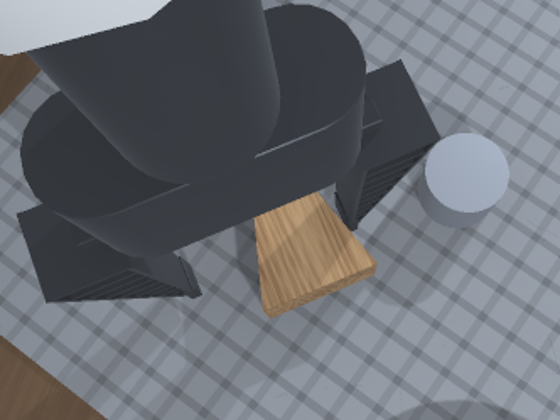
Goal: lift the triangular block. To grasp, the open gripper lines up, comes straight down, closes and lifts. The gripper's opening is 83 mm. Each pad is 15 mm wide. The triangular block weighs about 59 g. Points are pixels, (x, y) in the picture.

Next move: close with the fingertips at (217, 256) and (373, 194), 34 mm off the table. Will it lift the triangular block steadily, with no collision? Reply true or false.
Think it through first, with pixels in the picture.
Way in: clear.
Between the pads: nothing. They close 3 mm short of it.
Answer: false
